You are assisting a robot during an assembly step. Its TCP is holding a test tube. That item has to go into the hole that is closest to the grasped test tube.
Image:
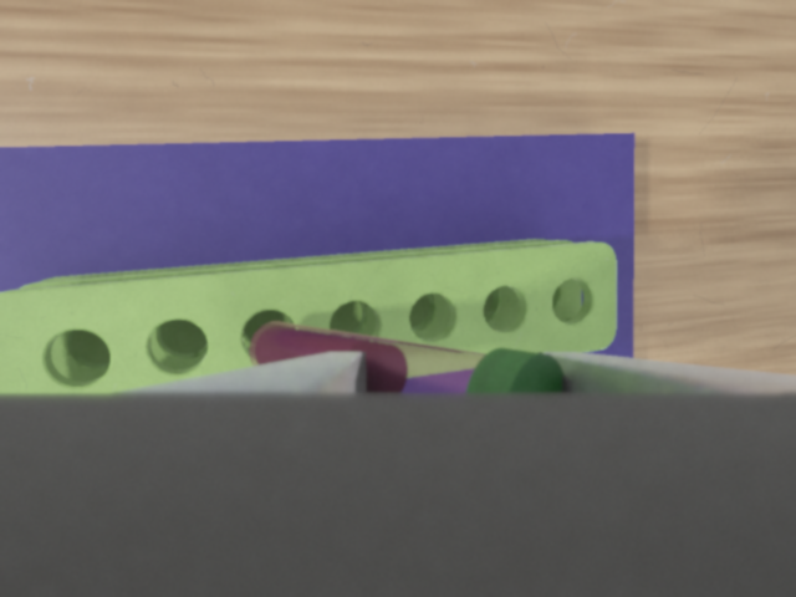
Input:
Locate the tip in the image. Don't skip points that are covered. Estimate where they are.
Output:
(272, 348)
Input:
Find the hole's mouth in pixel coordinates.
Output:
(270, 336)
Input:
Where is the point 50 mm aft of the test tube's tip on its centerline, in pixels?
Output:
(401, 377)
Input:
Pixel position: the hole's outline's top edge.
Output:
(269, 309)
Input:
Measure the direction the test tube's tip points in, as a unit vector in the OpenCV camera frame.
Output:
[-0.69, -0.05, 0.73]
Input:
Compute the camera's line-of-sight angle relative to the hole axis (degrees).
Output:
12°
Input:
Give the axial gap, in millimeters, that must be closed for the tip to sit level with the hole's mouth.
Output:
Can't tell exactly when looking along the axis: probably 6 to 24 mm. A side view would settle it.
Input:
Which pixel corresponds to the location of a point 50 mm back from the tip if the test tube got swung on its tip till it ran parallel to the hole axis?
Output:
(290, 407)
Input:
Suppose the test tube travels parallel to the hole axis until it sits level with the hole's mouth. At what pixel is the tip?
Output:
(270, 340)
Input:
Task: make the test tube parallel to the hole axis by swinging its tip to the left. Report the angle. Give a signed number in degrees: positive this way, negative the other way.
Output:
-27
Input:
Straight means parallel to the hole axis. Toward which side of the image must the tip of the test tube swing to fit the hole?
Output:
Right
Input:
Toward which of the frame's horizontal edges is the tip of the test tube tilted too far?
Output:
Toward the bottom edge
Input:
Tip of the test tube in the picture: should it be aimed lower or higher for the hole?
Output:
higher
